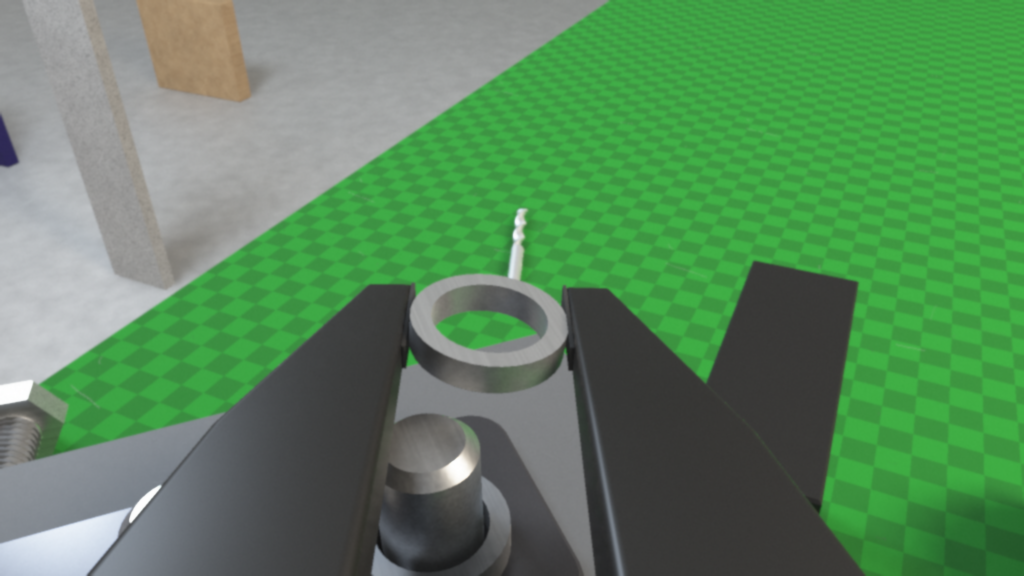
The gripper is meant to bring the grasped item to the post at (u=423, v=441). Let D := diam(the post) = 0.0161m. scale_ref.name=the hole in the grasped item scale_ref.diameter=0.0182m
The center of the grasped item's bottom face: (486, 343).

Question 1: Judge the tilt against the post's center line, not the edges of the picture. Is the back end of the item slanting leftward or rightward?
It slants rightward.
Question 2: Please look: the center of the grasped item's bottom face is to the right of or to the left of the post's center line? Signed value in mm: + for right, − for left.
10.4
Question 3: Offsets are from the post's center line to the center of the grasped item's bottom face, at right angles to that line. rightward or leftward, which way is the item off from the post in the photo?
rightward
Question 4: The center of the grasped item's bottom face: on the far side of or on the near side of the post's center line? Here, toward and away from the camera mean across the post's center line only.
far side
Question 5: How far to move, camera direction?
15.7 mm toward the camera.
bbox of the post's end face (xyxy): [382, 413, 465, 472]
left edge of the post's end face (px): (381, 445)
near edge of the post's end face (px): (424, 472)
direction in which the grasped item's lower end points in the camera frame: [-0.12, 0.84, 0.54]
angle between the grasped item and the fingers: 90°
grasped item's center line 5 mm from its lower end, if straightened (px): (485, 317)
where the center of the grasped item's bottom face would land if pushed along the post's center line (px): (487, 367)
